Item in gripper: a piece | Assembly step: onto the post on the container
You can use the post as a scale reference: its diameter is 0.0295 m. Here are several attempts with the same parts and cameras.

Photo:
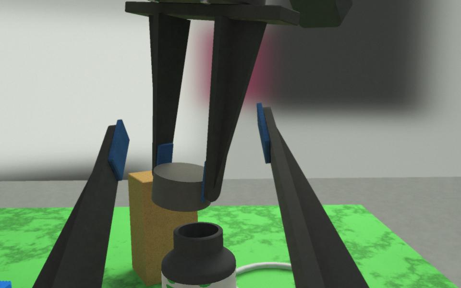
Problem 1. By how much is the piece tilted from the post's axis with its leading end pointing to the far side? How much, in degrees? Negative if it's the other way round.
+6.6
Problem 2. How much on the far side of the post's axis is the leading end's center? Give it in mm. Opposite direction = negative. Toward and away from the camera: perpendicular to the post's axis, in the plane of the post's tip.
-2.9
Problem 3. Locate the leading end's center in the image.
(181, 199)
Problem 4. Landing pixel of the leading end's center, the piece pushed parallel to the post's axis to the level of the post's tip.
(182, 232)
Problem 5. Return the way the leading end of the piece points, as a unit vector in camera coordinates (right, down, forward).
[-0.12, 0.97, 0.23]

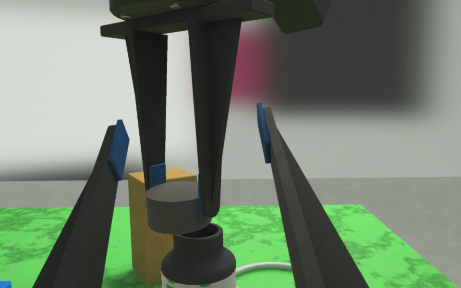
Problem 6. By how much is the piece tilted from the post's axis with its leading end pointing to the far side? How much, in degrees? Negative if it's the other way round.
+3.4
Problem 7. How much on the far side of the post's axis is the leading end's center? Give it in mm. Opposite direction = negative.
-18.4
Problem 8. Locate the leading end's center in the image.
(180, 220)
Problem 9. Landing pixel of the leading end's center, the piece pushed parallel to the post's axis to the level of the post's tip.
(180, 243)
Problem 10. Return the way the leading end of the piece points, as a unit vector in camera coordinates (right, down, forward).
[0.03, 0.98, 0.19]

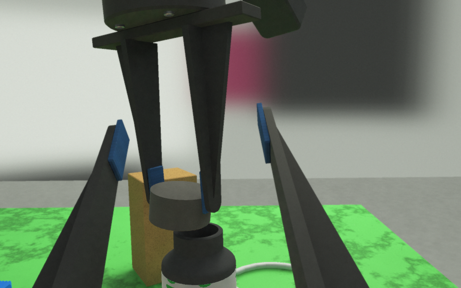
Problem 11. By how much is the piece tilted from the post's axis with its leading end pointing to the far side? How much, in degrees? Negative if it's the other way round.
+3.2
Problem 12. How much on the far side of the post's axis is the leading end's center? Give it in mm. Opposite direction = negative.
-10.2
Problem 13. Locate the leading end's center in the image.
(179, 218)
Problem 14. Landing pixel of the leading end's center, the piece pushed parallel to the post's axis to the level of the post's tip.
(180, 237)
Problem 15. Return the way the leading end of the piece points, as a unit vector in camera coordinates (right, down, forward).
[-0.08, 0.98, 0.18]

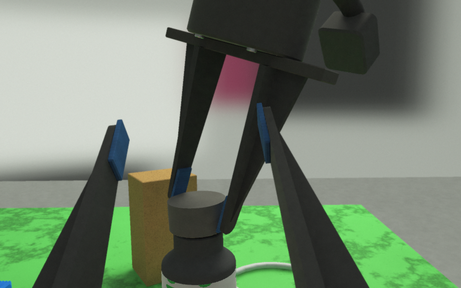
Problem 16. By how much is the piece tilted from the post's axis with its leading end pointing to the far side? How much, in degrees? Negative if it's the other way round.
+0.9
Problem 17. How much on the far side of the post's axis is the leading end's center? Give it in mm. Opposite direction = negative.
0.0
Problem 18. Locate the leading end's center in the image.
(198, 226)
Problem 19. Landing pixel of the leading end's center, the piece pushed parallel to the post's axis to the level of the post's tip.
(198, 229)
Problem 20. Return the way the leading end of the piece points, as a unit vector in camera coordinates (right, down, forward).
[0.05, 0.99, 0.15]

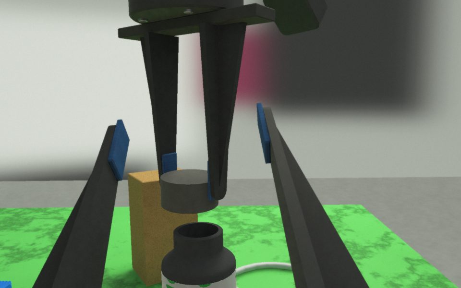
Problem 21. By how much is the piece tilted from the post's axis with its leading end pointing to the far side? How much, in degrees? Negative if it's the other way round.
+2.7
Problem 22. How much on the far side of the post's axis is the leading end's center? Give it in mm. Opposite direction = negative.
+4.0
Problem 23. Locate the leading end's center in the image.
(189, 203)
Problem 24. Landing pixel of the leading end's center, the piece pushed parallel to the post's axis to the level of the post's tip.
(190, 227)
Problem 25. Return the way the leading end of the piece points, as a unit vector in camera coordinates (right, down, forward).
[-0.01, 0.98, 0.18]

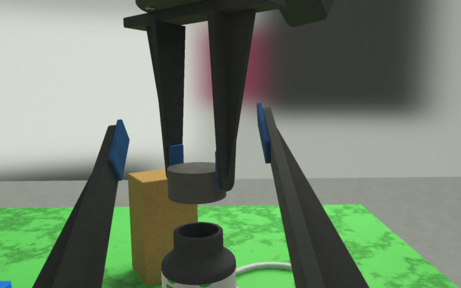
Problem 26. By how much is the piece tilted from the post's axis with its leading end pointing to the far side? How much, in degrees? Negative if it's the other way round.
0.0
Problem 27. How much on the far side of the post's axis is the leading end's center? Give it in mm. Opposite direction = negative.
0.0
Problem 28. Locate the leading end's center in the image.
(197, 195)
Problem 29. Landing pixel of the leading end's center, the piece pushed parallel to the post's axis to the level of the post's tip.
(198, 229)
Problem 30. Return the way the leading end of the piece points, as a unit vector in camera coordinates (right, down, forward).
[0.01, 0.99, 0.13]

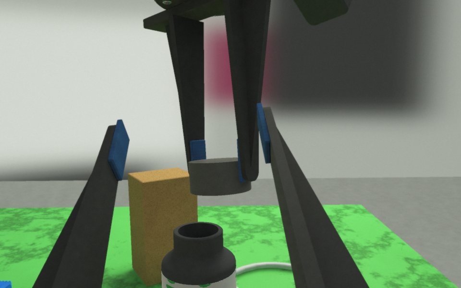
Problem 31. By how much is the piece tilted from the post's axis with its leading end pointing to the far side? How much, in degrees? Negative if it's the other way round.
-6.1
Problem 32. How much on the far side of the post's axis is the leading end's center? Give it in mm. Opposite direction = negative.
-10.7
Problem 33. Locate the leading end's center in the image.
(220, 190)
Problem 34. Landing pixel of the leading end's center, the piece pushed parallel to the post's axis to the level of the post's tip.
(221, 235)
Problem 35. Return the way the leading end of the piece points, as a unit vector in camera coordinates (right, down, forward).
[0.06, 1.00, 0.03]

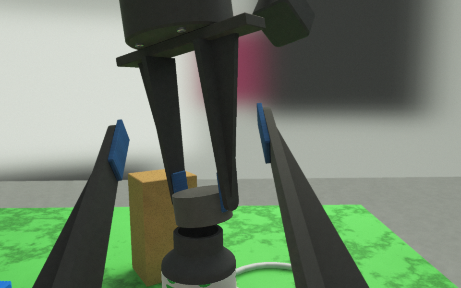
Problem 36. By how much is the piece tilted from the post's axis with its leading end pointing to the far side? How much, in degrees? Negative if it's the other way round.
-4.9
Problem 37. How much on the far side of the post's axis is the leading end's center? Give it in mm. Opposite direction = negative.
+0.8
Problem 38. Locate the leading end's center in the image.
(204, 219)
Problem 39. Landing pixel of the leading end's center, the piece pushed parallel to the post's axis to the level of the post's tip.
(204, 229)
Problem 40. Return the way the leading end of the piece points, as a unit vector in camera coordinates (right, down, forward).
[0.13, 0.99, 0.06]
